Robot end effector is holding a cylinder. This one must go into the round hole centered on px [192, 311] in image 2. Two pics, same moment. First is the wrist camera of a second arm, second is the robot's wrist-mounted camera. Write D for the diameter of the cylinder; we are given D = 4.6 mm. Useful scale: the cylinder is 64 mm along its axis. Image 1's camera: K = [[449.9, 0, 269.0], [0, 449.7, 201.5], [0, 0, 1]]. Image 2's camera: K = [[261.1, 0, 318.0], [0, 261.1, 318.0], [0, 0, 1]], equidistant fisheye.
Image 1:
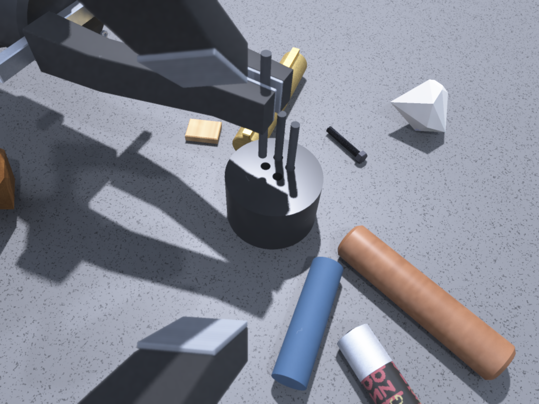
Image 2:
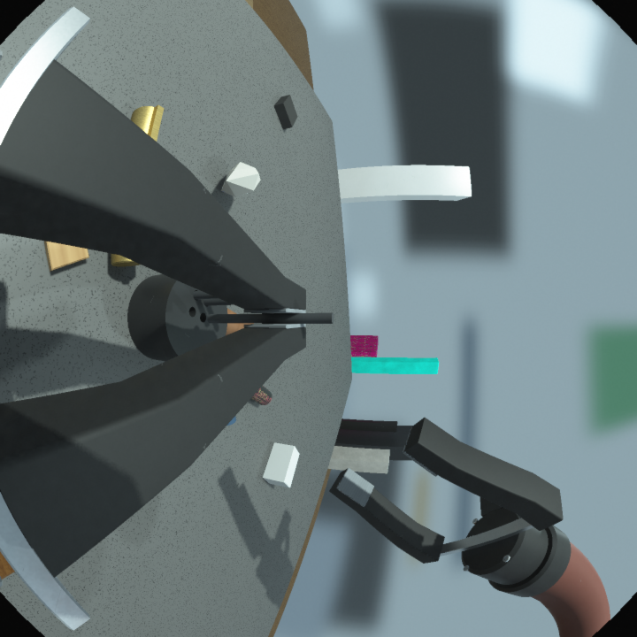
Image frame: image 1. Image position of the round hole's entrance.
[265, 166]

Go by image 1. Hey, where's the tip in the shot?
[262, 155]

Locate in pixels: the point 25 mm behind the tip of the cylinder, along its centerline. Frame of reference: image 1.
[263, 121]

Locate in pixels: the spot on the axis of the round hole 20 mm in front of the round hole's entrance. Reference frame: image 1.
[266, 141]

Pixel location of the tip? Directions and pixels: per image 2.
[210, 318]

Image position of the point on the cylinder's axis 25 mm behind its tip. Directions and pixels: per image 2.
[251, 318]

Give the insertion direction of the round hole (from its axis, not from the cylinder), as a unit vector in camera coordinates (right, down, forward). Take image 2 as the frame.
[-0.96, 0.00, 0.26]

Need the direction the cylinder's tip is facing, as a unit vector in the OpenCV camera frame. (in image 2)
[-0.96, 0.00, 0.27]

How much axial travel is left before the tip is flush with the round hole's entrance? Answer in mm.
12.9 mm

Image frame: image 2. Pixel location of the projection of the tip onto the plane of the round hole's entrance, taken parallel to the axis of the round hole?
[192, 318]

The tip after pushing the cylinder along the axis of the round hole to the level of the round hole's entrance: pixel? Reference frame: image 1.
[261, 170]

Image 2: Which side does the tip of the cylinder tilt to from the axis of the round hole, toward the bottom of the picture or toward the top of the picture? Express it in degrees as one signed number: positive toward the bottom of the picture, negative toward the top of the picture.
0

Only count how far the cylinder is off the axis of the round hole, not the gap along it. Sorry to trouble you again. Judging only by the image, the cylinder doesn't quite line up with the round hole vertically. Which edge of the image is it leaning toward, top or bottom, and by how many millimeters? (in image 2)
Bottom, 3.7 mm

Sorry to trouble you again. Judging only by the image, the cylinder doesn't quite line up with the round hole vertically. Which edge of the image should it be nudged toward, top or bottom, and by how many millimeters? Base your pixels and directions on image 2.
Top, 3.7 mm

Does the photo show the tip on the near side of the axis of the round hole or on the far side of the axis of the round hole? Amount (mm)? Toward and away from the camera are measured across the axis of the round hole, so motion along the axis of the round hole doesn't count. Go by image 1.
3.2 mm to the near side
